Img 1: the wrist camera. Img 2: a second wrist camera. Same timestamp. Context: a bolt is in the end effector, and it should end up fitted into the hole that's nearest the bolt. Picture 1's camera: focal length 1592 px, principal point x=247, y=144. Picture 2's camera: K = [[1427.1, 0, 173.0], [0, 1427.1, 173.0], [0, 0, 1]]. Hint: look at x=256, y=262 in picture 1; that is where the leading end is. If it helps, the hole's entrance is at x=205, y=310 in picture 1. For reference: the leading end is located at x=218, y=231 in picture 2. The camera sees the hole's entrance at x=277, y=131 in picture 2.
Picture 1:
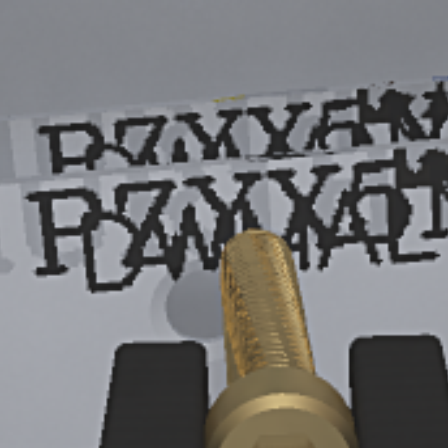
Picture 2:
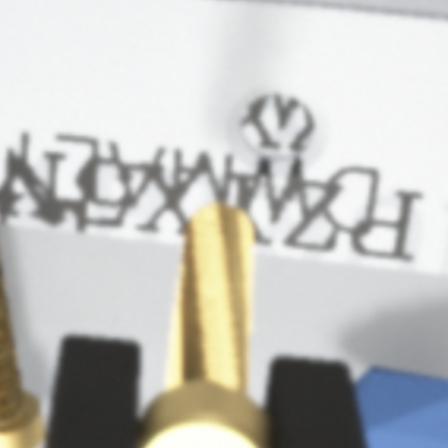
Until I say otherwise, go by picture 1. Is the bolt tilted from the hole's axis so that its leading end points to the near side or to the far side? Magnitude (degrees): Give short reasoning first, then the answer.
Leading end at x=256, y=262
30 mm back along its center line: x=272, y=386
If it were straight, that would be at x=285, y=381
The difference has a component of 3.0 px to the far side
At about 10.57 px/mm, that's 3.0 / 10.57 = 0.3 mm
Its back end leans asin(0.3 / 30) = 1° that way, so its leading end points to the near side
Final answer: 1° to the near side
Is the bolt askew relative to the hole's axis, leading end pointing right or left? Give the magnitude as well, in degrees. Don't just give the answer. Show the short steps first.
Leading end at x=256, y=262
30 mm back along its center line: x=272, y=386
If it were straight, that would be at x=285, y=381
The difference has a component of 14.1 px left
At about 11.46 px/mm, that's 14.1 / 11.46 = 1.2 mm
Its back end leans asin(1.2 / 30) = 2° that way, so its leading end points right
Final answer: 2° right
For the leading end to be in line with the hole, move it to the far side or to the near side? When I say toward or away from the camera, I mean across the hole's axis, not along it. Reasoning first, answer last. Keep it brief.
Picture 1: leading end at x=256, y=262, hole at x=205, y=310
Picture 2: leading end at x=218, y=231, hole at x=277, y=131
Let g be the gap along the axis, d the offset away from picture 1's camera, and s the offset to the right in picture 1
s ≈ 6.5 mm
In picture 1 it looks -4.1 mm out along the axis: 0.37 g + 0.93 d - 0.04 s = -4.1
In picture 2 it looks 12.1 mm out along the axis: 0.42 g - 0.9 d + 0.07 s = 12.1
Solving: g = 10.2 mm, d = -8.2 mm
Final answer: Far side
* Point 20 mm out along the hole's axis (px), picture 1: x=215, y=384
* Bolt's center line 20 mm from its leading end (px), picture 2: x=212, y=323
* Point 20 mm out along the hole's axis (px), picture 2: x=270, y=210
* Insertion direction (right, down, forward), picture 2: [0.10, -0.45, 0.89]
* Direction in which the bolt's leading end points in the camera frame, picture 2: [0.06, -0.44, 0.90]
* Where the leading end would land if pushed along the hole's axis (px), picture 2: x=224, y=191
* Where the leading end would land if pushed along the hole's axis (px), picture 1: x=248, y=231
